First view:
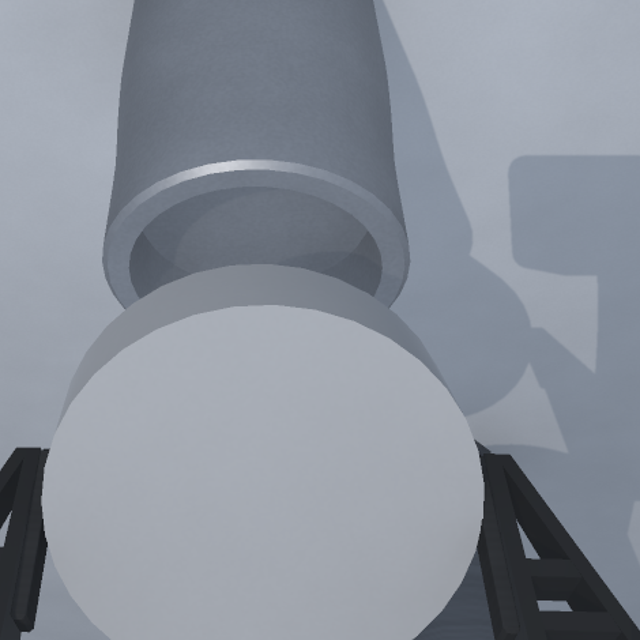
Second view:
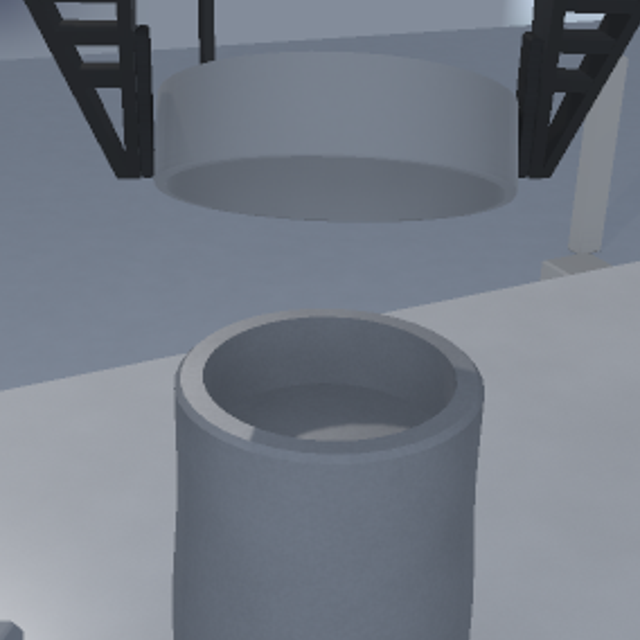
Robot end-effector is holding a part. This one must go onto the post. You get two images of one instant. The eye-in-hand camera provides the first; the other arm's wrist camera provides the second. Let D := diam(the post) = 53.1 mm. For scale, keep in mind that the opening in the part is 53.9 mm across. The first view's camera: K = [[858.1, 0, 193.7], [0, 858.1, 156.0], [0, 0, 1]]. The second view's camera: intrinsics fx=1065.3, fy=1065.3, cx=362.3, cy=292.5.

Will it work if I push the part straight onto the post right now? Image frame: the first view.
No. Swing the part's tail end 2.9° to the left and 29.5° further from the camera, pivoting on its leading end. Then guide it straight on.
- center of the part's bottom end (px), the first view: (255, 448)
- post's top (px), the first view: (254, 274)
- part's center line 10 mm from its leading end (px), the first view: (260, 490)
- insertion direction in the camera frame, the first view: [0.04, -0.69, 0.73]
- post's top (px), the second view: (330, 372)
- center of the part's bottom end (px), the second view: (336, 194)
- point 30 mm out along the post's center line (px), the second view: (335, 207)
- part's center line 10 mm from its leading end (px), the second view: (338, 132)
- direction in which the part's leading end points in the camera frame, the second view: [-0.03, 1.00, -0.09]
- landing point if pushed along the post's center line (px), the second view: (330, 371)
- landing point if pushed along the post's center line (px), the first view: (254, 274)
